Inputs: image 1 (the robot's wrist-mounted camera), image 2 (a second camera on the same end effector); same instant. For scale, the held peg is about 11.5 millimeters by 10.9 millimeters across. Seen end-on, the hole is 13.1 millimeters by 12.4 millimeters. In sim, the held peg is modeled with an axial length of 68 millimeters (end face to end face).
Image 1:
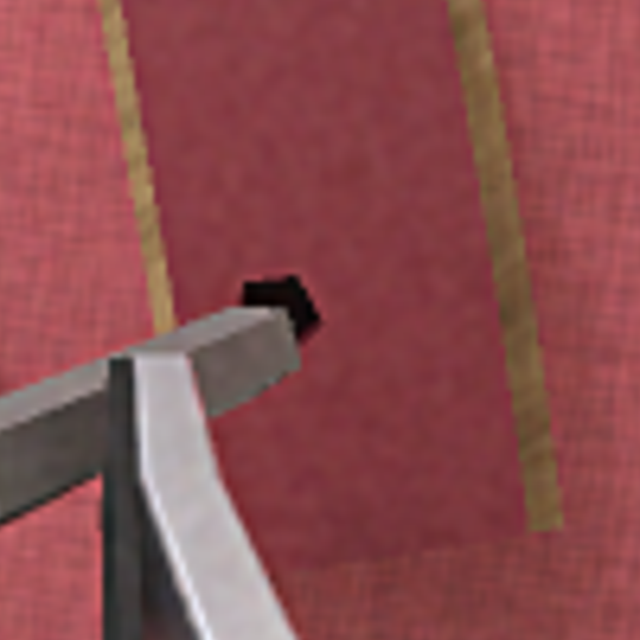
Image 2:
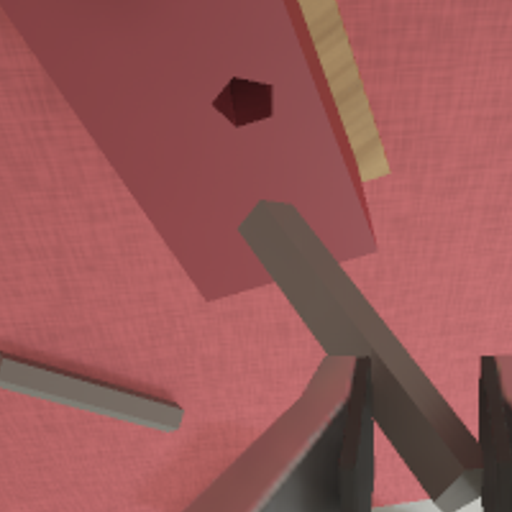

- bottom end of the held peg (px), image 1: [259, 346]
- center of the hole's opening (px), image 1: [276, 317]
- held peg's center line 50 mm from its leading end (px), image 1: [50, 442]
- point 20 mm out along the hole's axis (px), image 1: [267, 333]
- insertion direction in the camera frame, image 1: [0.22, -0.02, 0.97]
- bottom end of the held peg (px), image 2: [266, 223]
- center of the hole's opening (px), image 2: [245, 102]
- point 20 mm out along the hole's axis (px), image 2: [257, 173]
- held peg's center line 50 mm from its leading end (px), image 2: [404, 408]
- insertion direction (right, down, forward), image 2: [-0.21, -0.85, 0.49]
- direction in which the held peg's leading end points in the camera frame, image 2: [-0.52, -0.69, 0.50]
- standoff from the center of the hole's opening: 33.0 mm
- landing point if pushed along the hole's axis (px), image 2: [245, 101]
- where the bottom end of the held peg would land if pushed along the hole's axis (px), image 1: [275, 318]
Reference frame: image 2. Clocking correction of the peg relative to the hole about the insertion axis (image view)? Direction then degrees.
CCW 10 deg
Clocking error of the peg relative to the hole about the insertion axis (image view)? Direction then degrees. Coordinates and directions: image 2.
CW 10 deg
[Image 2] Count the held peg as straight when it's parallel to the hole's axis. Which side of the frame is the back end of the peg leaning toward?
Right
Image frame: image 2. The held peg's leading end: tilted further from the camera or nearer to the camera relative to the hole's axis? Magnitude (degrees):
further, 6°
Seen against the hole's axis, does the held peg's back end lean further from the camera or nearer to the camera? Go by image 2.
nearer
